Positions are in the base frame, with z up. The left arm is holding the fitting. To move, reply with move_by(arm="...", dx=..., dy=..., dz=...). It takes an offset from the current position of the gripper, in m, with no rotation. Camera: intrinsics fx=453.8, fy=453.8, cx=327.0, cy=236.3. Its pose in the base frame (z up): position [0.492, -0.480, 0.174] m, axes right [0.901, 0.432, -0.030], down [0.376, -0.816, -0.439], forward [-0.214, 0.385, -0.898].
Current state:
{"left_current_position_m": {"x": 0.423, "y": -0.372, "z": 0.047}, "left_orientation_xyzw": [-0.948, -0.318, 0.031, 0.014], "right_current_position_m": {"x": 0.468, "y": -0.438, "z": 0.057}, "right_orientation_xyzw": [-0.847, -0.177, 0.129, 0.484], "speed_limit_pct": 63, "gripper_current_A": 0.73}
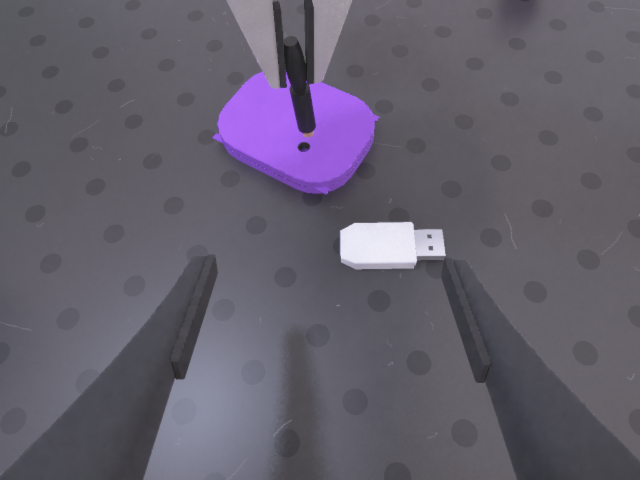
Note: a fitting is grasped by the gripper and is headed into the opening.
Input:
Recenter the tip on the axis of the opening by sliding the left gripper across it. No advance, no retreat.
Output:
move_by(arm="left", dx=-0.001, dy=-0.003, dz=0.000)

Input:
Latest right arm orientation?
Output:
[-0.847, -0.177, 0.129, 0.484]

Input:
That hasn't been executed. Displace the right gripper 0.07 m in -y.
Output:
move_by(arm="right", dx=0.000, dy=-0.070, dz=0.000)
